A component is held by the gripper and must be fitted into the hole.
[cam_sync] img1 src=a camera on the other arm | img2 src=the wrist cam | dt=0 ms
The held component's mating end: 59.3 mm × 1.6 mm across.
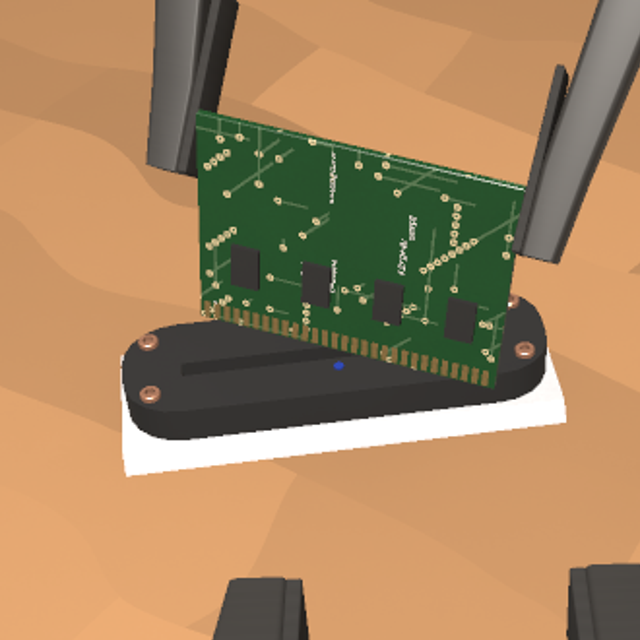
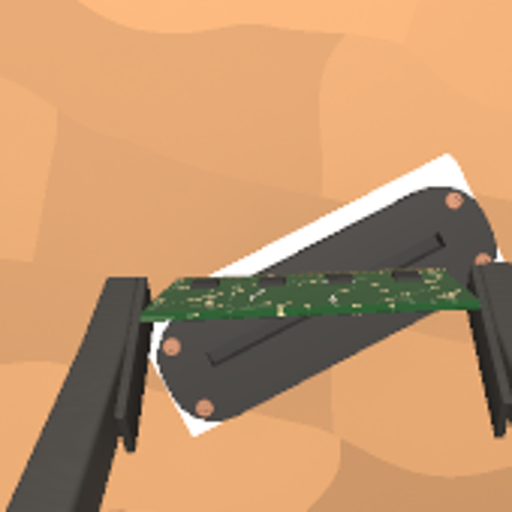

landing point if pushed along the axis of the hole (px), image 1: (349, 375)
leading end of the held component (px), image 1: (346, 350)
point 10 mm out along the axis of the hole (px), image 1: (332, 311)

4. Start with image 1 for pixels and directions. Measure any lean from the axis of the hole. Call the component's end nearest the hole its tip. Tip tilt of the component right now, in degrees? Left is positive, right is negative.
+7°

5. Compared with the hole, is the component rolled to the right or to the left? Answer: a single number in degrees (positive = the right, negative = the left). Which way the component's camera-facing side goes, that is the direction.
-25
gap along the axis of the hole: 6.2 mm

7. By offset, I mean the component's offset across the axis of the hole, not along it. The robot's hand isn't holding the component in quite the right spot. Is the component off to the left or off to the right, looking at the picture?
It's off to the right.

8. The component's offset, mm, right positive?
2.1 mm
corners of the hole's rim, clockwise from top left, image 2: (205, 353), (439, 232), (446, 246), (213, 367)
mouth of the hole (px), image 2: (327, 299)
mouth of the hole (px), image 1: (336, 351)
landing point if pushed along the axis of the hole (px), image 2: (306, 273)

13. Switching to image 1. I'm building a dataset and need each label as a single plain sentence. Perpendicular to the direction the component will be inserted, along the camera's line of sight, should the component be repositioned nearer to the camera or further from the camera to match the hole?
It should be repositioned further from the camera.
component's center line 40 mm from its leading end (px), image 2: (309, 307)
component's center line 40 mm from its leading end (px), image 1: (358, 168)
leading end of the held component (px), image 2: (309, 276)
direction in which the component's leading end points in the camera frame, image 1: [-0.09, 0.69, 0.72]
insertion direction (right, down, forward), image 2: [-0.11, -0.08, 0.99]
